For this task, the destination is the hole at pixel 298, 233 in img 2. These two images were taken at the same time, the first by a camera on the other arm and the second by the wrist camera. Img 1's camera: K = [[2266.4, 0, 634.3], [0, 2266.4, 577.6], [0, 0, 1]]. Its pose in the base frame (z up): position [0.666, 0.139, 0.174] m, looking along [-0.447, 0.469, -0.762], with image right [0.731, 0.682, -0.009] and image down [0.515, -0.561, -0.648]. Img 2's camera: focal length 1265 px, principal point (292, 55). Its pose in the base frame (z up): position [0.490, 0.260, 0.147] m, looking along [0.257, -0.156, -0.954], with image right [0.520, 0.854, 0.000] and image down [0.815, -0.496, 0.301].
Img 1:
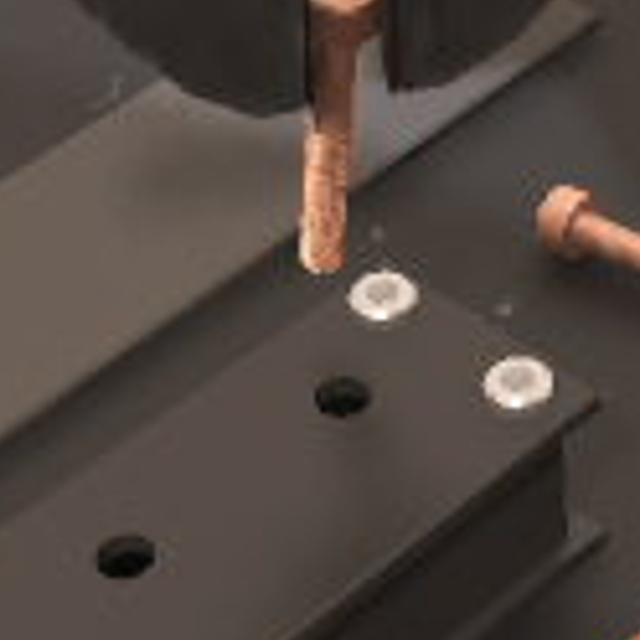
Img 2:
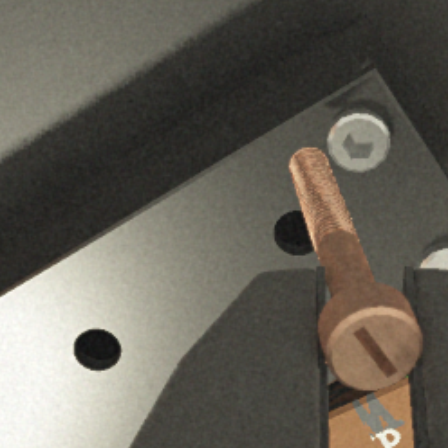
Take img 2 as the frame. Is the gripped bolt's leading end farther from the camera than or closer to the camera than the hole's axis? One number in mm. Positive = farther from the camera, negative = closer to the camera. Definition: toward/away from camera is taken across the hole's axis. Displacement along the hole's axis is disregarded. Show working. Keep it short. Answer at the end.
Img 2: tip at (308, 164), hole at (298, 233)
Img 1: tip at (321, 258), hole at (342, 396)
Let g be the gap along the axis, d the offset away from img 2's camera, and s the offset to the right in img 2
s ≈ 1.1 mm
In img 2 it looks -6.8 mm out along the axis: 0.43 g + 0.9 d - 0.01 s = -6.8
In img 1 it looks 13.2 mm out along the axis: 0.71 g - 0.7 d + 0.07 s = 13.2
Solving: g = 7.5 mm, d = -11.1 mm
Answer: -11.1
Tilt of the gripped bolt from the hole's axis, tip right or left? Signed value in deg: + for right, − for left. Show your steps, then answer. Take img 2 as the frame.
Tip at (308, 164)
30 mm back along its center line: (369, 335)
If it were straight, that would be at (312, 312)
The difference has a component of 57.0 px right
At about 12.94 px/mm, that's 57.0 / 12.94 = 4.4 mm
Its rear end leans asin(4.4 / 30) = 8° that way, so its tip points left
Answer: -8
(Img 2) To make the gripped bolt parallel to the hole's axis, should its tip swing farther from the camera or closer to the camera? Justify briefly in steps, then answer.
Tip at (308, 164)
30 mm back along its center line: (369, 335)
If it were straight, that would be at (312, 312)
The difference has a component of 26.9 px farther from the camera
At about 11.46 px/mm, that's 26.9 / 11.46 = 2.3 mm
Its rear end leans asin(2.3 / 30) = 4° that way, so its tip points closer to the camera
Answer: farther
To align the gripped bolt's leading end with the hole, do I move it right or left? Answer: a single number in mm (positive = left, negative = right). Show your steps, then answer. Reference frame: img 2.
Tip at (308, 164), hole at (298, 233)
Gap along the axis ≈ 7.5 mm
Pushed straight in, it lands at (307, 136)
Its miss has a component of 10.7 px right
Scale that way ≈ 9.39 px/mm
Offset = 10.7 / 9.39 = 1.1 mm
Answer: +1.1
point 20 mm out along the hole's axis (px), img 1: (318, 235)
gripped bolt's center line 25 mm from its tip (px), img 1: (334, 49)
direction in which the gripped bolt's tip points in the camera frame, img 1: [-0.15, 0.61, 0.77]
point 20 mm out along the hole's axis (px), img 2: (299, 326)
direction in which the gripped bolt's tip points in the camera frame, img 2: [-0.15, -0.37, 0.92]
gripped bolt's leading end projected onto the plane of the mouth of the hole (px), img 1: (330, 316)
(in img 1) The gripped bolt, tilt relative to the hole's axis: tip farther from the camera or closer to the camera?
farther
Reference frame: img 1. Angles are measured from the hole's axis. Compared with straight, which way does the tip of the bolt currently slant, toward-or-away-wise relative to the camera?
Away from the camera
